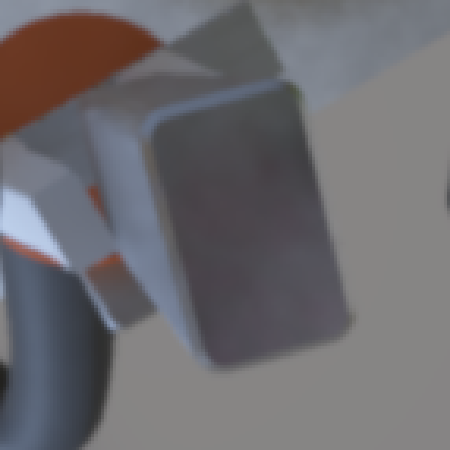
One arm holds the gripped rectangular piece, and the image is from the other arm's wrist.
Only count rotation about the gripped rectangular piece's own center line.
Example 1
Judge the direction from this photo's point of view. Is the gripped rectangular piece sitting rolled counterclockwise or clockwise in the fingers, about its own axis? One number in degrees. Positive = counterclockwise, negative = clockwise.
-15

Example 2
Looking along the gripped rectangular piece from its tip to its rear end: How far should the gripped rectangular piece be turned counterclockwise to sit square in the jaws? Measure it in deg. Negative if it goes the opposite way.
15

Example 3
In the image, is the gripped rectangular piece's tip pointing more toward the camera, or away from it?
toward

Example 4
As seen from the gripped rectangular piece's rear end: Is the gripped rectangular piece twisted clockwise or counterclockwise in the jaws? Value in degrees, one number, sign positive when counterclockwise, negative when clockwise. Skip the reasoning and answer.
15

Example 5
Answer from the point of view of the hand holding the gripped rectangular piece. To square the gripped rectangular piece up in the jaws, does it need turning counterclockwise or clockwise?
clockwise
